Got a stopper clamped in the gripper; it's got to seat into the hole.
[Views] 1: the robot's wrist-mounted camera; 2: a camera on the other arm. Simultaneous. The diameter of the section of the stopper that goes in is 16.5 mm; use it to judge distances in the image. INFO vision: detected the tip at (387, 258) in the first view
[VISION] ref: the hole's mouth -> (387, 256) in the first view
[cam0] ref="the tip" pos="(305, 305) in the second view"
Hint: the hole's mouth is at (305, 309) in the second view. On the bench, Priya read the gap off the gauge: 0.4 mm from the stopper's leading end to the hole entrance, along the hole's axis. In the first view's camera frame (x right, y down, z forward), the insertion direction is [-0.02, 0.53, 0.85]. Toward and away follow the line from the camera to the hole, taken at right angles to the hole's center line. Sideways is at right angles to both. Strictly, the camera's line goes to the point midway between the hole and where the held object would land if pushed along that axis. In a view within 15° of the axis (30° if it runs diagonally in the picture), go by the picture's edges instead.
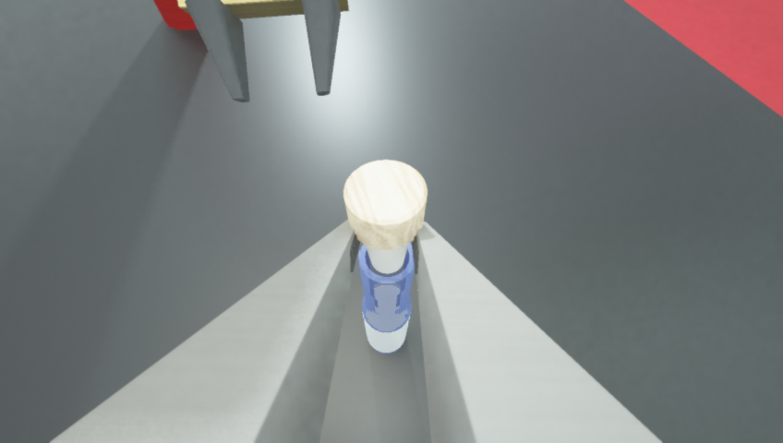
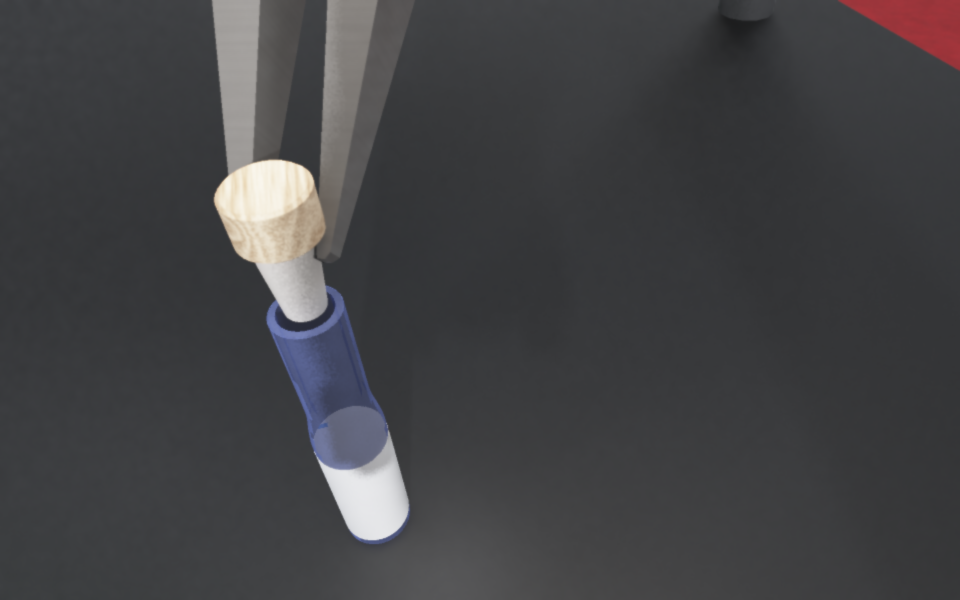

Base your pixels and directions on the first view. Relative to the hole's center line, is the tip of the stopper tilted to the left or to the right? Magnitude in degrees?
1° right
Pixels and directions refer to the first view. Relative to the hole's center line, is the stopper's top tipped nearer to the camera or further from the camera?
further
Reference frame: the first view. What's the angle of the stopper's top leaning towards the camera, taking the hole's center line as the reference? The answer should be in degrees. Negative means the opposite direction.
-2
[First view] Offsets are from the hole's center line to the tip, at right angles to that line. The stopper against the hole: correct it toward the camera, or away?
away
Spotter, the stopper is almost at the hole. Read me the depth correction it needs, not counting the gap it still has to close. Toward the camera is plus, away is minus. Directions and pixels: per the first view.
-1.2 mm
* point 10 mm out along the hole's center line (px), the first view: (387, 243)
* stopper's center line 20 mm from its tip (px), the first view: (386, 230)
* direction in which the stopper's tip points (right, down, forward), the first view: [0.00, 0.56, 0.83]
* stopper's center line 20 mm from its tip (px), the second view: (287, 253)
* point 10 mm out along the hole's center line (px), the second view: (295, 283)
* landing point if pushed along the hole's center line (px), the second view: (306, 306)
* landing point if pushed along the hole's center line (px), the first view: (387, 259)
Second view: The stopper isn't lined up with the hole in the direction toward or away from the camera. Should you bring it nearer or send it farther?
Nearer
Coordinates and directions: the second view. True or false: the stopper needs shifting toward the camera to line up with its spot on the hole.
True
